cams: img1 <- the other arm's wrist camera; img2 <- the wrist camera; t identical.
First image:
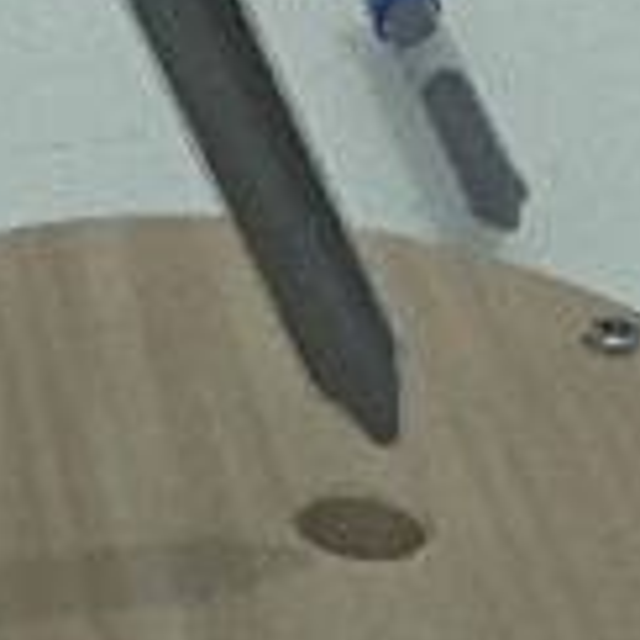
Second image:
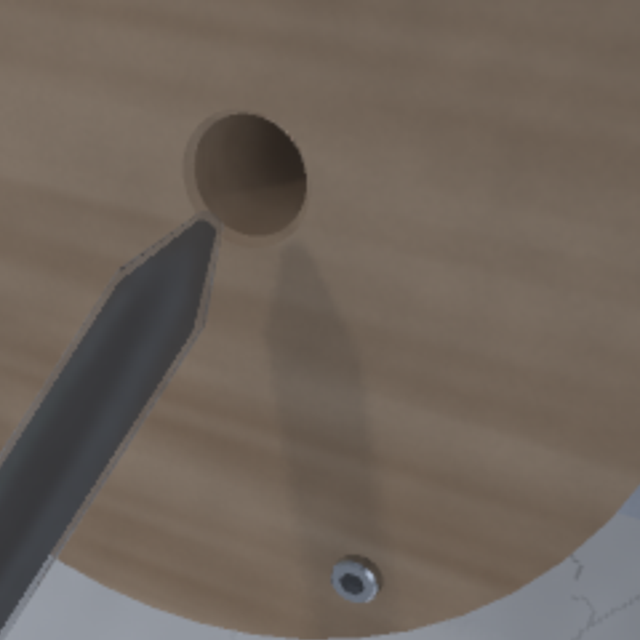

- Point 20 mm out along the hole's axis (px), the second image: [125, 287]
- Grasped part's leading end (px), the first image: [392, 445]
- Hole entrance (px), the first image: [361, 522]
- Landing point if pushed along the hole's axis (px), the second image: [261, 173]
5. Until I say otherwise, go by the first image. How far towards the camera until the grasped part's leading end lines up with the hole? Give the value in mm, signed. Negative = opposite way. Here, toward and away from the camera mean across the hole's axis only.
-1.3
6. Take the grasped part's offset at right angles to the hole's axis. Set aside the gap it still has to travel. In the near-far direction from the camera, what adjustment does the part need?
Move it farther from the camera.
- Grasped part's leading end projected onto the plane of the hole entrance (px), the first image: [375, 532]
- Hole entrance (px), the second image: [245, 180]
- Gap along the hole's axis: 8.7 mm
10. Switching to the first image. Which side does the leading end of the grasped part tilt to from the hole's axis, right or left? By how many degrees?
Right, 32°
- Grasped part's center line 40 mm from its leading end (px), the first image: [202, 41]
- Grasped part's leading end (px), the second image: [212, 218]
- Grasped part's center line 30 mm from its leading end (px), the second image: [23, 512]
